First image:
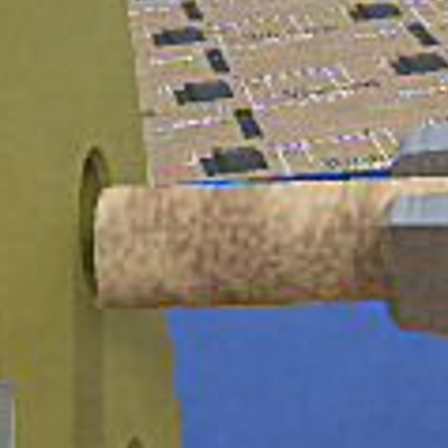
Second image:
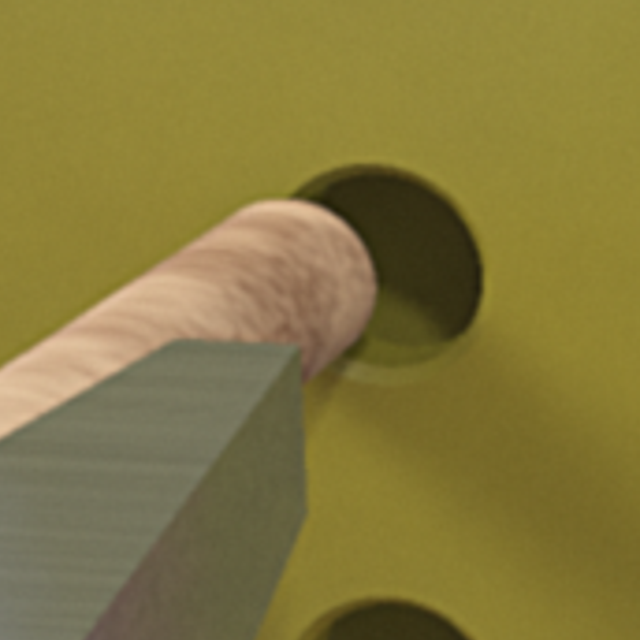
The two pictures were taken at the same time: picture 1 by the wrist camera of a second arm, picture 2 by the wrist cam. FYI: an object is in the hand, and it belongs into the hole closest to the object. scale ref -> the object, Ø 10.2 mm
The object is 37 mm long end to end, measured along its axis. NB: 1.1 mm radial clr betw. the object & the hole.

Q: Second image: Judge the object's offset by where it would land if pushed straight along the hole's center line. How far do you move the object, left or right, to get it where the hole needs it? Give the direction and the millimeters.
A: 4.6 mm right
